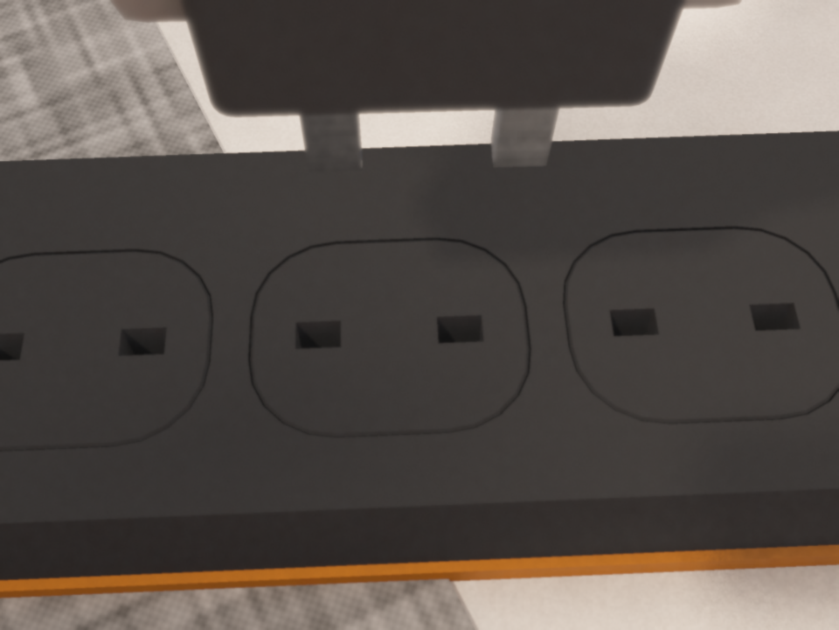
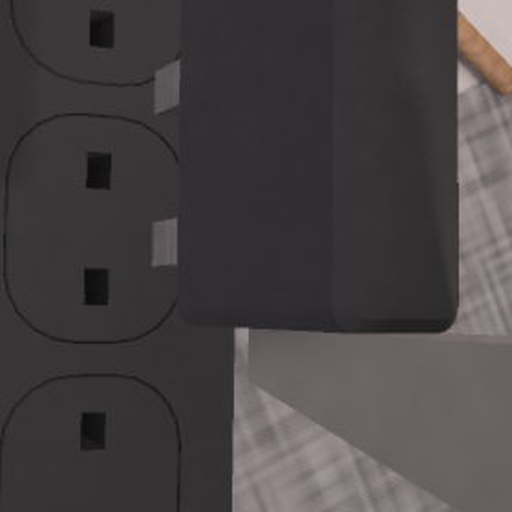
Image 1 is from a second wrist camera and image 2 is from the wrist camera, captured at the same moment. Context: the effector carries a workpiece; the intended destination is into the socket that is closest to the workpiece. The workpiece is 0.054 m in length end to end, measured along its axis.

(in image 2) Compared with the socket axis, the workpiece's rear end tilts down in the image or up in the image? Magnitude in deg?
up, 1 degree
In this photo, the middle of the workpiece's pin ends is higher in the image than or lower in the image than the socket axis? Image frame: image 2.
higher
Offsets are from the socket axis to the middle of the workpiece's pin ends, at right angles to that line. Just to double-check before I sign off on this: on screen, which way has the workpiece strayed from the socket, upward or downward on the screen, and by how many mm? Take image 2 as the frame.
Upward, 5.9 mm
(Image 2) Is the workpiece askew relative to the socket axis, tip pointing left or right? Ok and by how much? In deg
left, 7 degrees
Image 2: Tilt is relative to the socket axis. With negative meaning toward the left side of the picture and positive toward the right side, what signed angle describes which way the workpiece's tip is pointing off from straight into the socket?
-7°
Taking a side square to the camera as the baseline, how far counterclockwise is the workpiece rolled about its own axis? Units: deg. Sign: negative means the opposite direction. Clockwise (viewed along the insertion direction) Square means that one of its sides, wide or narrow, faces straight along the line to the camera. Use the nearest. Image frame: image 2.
-20
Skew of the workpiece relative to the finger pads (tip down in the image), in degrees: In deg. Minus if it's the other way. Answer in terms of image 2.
0
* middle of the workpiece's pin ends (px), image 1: [426, 156]
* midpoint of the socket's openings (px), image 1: [389, 331]
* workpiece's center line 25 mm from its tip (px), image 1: [431, 19]
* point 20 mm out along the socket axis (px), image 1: [384, 260]
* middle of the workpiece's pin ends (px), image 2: [164, 170]
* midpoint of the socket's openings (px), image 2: [97, 228]
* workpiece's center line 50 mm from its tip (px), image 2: [379, 104]
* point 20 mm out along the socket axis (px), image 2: [125, 220]
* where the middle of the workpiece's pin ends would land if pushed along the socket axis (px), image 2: [96, 197]
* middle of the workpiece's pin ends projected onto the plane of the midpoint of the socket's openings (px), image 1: [427, 328]
